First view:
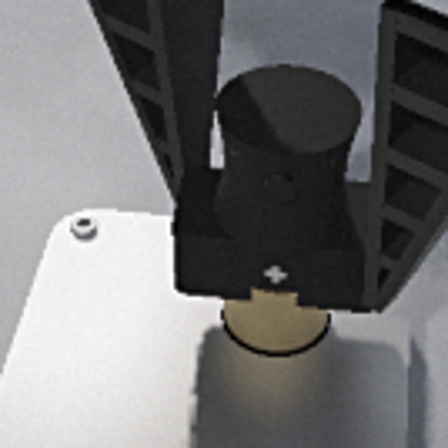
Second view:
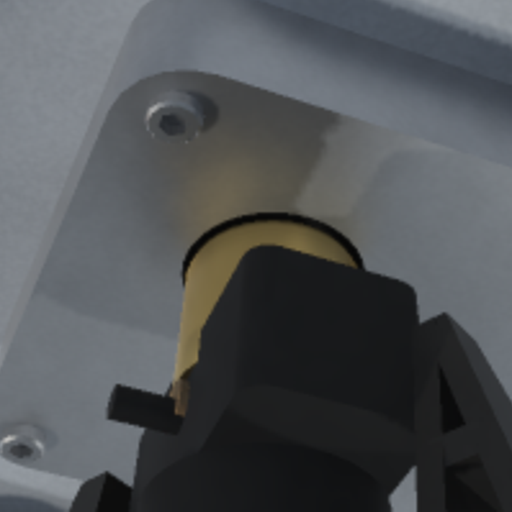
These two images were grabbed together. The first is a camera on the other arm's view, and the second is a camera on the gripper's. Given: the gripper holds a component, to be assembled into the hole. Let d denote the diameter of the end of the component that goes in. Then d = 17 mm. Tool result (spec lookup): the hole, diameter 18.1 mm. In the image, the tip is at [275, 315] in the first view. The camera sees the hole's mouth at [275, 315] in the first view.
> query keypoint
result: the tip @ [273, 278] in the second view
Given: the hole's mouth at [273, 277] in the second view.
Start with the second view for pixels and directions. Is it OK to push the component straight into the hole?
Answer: Yes. It's lined up and straight, so push it straight in.
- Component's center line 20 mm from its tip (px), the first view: [281, 222]
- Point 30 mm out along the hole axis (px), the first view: [284, 169]
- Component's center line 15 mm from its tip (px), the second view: [268, 423]
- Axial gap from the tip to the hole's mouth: 0.01 cm
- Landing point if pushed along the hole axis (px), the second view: [273, 277]
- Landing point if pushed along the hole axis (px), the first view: [275, 315]
